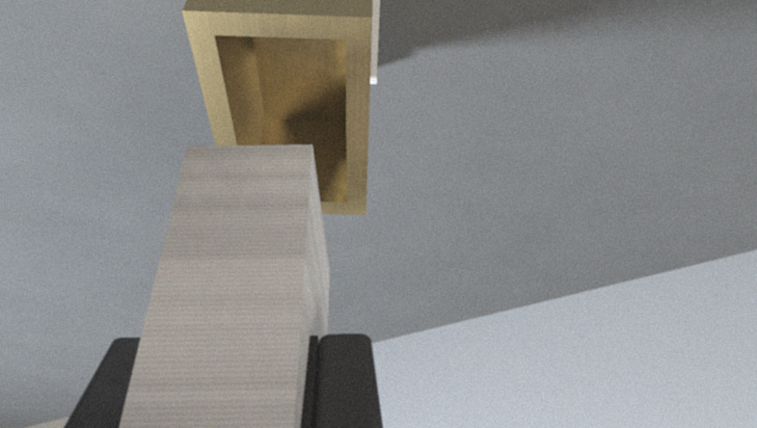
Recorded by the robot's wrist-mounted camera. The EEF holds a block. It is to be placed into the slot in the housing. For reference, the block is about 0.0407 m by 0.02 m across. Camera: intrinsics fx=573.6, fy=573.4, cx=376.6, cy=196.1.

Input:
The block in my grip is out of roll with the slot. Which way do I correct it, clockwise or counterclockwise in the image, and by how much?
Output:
Clockwise, by 2.1°.

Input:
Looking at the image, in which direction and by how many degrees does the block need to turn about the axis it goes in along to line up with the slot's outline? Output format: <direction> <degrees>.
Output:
clockwise 2.1

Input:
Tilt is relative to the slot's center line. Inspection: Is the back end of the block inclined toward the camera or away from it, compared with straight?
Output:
The back end is inclined 3.7° away from the camera.

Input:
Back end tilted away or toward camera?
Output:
away

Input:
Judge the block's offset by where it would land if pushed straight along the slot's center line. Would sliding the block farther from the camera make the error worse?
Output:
Yes

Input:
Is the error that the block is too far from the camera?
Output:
Yes

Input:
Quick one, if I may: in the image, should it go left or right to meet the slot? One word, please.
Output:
right

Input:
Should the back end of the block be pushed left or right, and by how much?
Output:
Left, 2.5°

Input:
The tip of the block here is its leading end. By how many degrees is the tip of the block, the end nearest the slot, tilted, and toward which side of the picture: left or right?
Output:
2.5° to the left

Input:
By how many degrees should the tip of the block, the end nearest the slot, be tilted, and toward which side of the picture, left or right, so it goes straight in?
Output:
2.5° to the right
